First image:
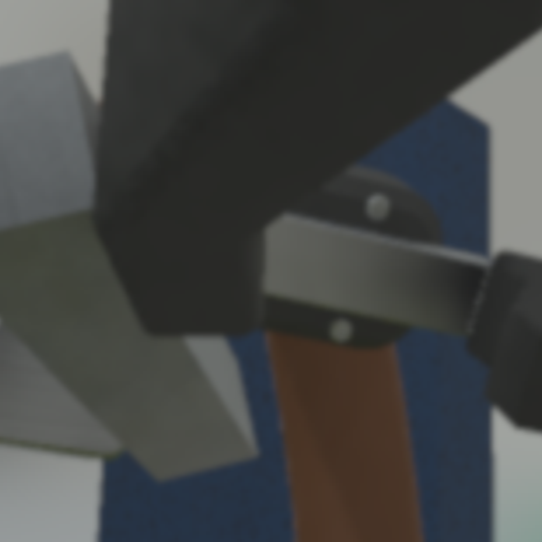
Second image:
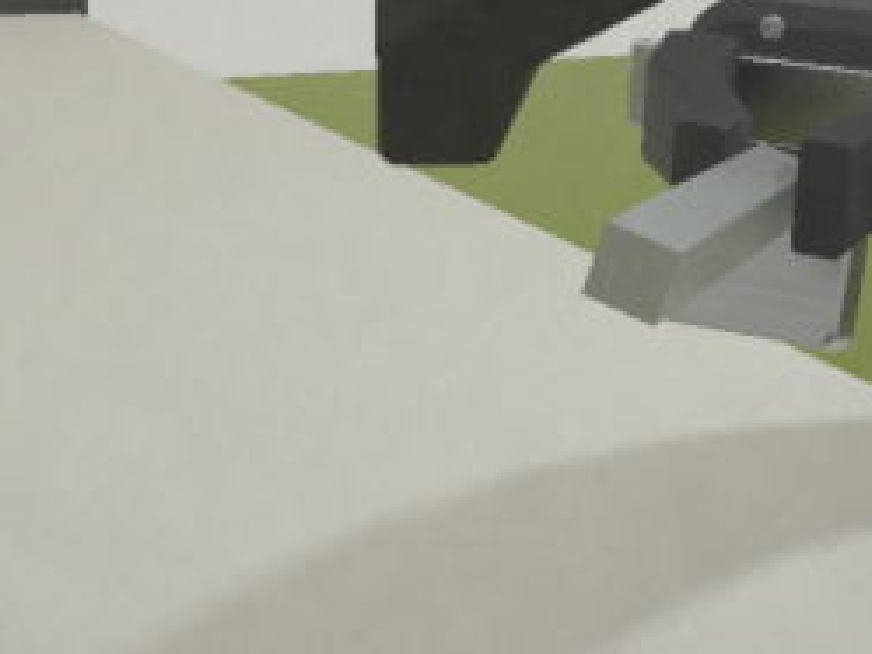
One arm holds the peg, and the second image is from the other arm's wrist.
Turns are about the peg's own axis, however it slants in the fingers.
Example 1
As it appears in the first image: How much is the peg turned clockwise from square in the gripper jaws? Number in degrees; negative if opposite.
-13.7

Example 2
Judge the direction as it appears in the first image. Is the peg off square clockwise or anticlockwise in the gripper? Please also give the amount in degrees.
13.7° anticlockwise

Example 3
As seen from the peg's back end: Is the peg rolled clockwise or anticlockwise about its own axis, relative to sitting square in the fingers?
Anticlockwise
